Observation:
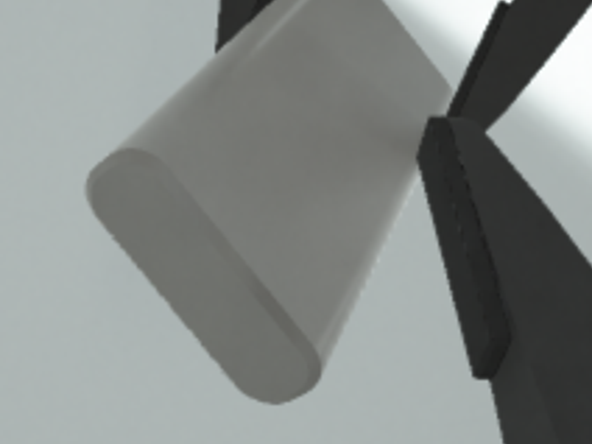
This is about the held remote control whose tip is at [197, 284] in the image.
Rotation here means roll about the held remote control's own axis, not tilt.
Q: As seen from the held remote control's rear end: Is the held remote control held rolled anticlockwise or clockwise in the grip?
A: anticlockwise
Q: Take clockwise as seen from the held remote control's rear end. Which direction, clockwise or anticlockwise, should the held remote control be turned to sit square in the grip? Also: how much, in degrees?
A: 32 degrees clockwise
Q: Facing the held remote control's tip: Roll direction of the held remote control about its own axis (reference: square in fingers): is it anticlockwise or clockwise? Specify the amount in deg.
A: 32 degrees clockwise
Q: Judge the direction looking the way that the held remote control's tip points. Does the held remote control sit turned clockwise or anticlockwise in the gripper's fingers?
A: anticlockwise
